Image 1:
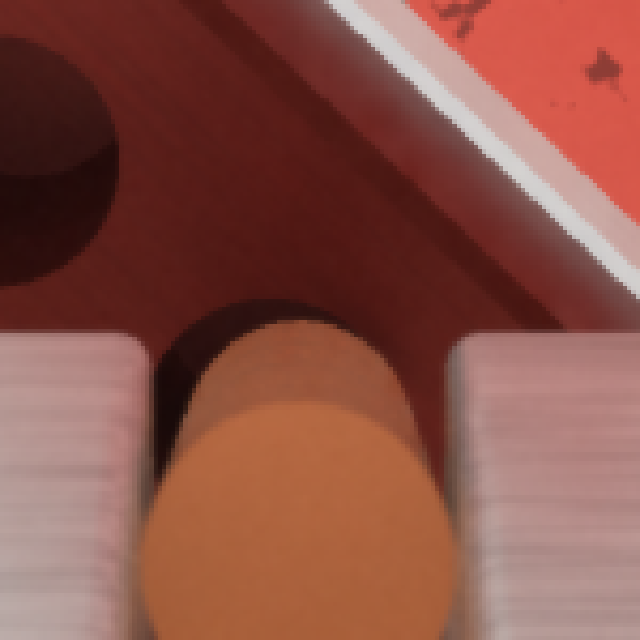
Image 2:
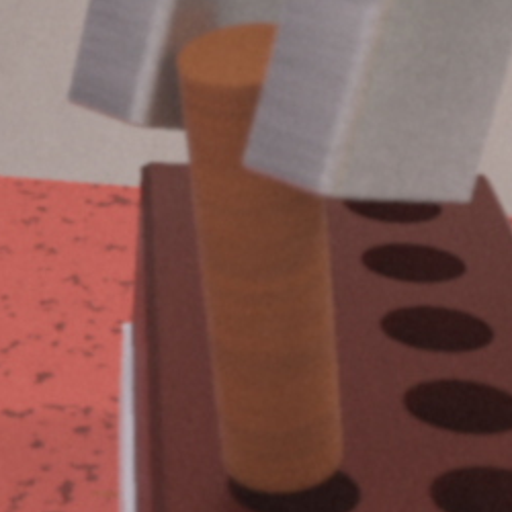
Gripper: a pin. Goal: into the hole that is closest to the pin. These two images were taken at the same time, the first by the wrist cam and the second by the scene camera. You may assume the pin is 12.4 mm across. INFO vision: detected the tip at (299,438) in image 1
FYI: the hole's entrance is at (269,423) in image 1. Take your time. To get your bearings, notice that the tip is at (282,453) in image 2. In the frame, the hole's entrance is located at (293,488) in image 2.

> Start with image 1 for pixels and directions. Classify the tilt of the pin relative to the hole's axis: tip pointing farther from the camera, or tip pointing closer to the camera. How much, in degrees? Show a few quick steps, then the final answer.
If it were straight, the pin would be seen about 20° from end-on
It's seen about 6° from end-on
Its rear end leans 20 - 6 = 14° closer to the camera, so its tip points farther from the camera
Answer: farther, 14°
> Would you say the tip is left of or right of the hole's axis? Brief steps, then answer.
Tip at (299,438), hole at (269,423)
Gap along the axis ≈ 3.6 mm
Pushed straight in, it lands at (299,415)
Its miss has a component of 29.2 px right
Scale that way ≈ 18.12 px/mm
Offset = 29.2 / 18.12 = 1.6 mm
Answer: right
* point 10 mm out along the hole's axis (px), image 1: (268,489)
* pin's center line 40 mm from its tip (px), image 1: (298,541)
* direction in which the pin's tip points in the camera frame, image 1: [0.00, 0.19, 0.98]
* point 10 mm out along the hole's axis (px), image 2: (302,404)
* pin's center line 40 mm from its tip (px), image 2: (251,117)
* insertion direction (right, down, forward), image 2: [-0.01, 0.89, 0.45]
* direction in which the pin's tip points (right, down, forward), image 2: [0.17, 0.80, 0.57]
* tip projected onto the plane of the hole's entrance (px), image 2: (279,484)
